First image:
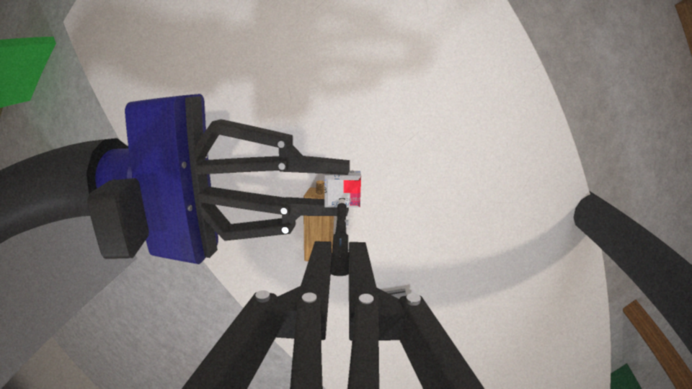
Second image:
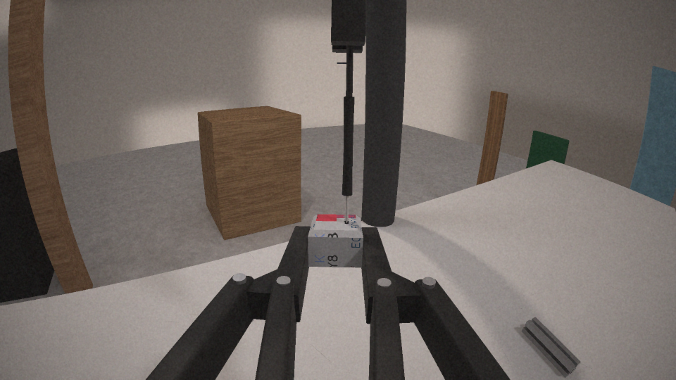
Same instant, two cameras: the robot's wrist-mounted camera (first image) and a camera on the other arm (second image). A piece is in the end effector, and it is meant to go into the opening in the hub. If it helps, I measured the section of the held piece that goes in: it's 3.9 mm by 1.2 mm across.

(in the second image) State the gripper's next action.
It's lined up and straight, so guide it straight in.
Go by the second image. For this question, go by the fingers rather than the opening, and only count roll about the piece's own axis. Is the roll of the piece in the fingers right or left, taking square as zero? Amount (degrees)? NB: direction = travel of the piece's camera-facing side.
Can't tell exactly from this view: probably between 33° left and 7° right. I'd look again from closer, or from another side.
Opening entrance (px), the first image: (342, 199)
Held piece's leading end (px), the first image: (342, 199)
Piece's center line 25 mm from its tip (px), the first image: (341, 213)
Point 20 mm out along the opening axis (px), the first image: (341, 210)
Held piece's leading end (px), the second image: (346, 221)
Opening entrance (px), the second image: (346, 222)
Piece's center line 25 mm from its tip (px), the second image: (347, 165)
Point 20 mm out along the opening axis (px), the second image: (347, 177)
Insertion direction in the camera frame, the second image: [-0.01, 0.97, 0.25]
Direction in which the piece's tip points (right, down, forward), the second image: [-0.01, 0.97, 0.25]
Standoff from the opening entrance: 0.2 mm
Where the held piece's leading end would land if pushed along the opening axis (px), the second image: (346, 222)
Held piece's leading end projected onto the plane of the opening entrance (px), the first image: (342, 199)
